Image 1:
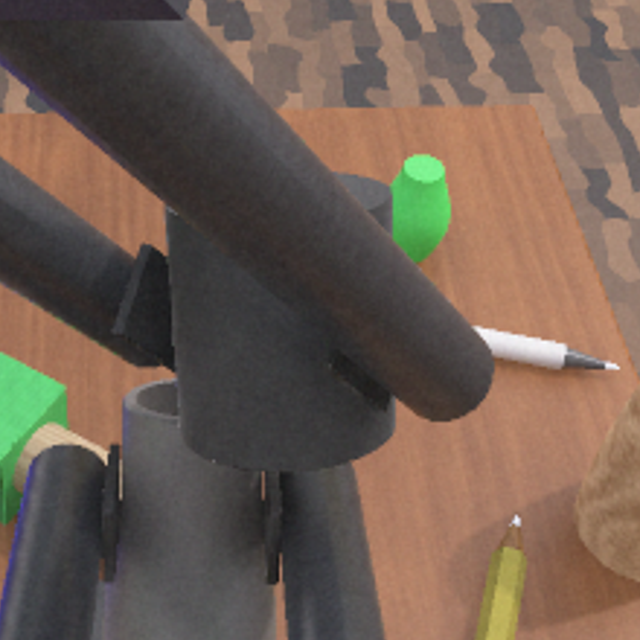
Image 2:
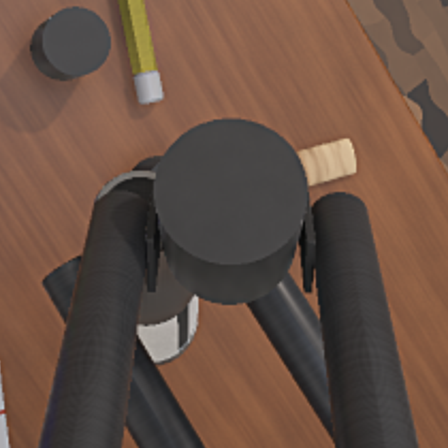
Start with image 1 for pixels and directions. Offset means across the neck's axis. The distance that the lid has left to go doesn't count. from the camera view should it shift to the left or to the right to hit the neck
to the left

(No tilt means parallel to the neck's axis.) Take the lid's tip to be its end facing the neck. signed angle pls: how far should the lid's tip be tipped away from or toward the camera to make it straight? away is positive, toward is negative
-4°

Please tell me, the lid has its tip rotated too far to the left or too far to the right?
Too far to the right.

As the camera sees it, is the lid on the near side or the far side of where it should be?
the near side
